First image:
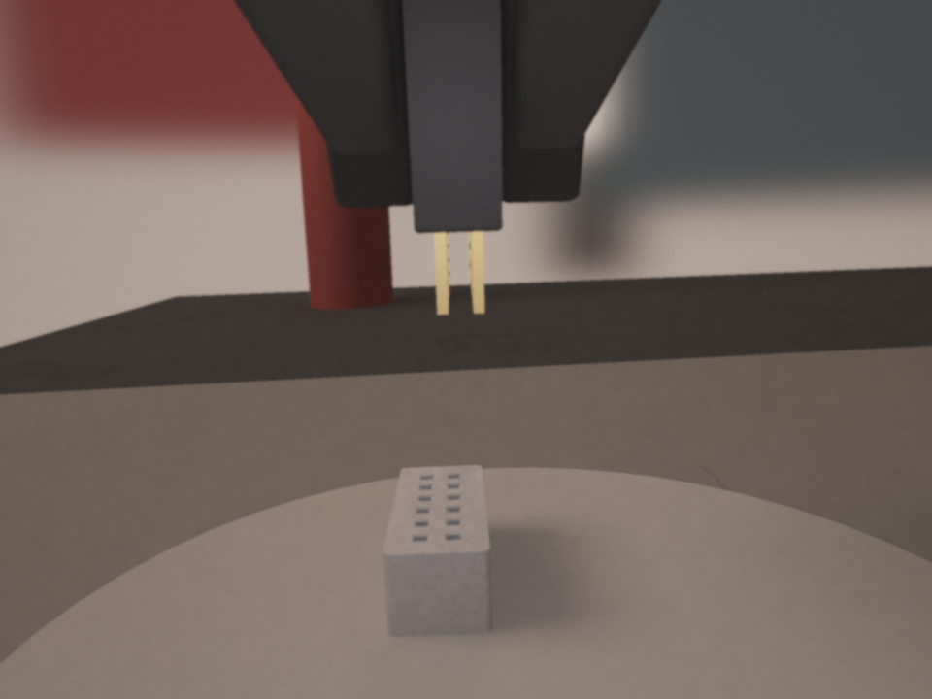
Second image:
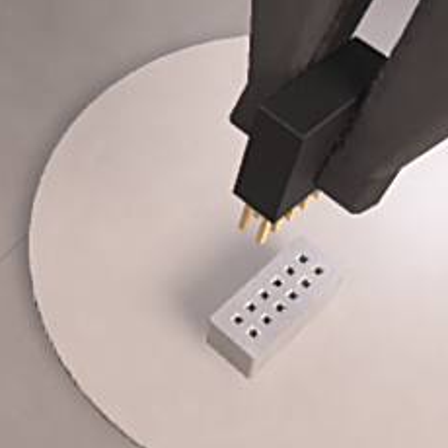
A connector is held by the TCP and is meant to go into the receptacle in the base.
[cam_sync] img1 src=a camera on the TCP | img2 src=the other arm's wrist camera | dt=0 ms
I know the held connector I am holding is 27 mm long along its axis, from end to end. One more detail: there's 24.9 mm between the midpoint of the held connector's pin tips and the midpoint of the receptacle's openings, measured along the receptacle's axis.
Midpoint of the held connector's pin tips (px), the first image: (460, 291)
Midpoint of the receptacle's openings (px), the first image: (439, 503)
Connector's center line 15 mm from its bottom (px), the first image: (456, 148)
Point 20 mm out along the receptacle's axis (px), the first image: (431, 335)
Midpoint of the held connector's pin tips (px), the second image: (286, 205)
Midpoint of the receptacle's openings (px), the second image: (278, 294)
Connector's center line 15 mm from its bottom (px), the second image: (309, 143)
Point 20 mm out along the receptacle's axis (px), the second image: (295, 237)
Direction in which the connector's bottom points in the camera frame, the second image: [-0.05, 0.62, 0.78]
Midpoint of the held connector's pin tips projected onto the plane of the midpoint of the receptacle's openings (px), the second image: (267, 279)
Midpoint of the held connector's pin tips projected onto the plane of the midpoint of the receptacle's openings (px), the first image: (467, 505)
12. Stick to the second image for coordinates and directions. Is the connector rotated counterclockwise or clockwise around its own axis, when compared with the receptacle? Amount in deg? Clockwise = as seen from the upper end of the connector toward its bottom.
Clockwise, 0.2 deg
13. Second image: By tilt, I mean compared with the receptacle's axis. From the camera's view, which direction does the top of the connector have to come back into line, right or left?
Left
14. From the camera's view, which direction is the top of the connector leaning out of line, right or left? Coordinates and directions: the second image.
Right
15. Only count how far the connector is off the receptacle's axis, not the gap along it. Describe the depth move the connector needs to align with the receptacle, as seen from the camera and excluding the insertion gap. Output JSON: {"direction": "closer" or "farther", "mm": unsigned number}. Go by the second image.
{"direction": "closer", "mm": 2}
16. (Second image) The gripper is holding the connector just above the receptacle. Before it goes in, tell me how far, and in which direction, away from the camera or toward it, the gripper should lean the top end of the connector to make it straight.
7.1 degrees, toward the camera
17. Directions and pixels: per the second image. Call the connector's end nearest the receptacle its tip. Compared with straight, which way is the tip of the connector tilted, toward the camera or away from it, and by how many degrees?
Toward the camera, 7.1°
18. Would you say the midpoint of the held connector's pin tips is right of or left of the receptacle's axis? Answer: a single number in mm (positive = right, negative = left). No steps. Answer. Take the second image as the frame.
-3
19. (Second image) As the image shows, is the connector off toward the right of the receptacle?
No
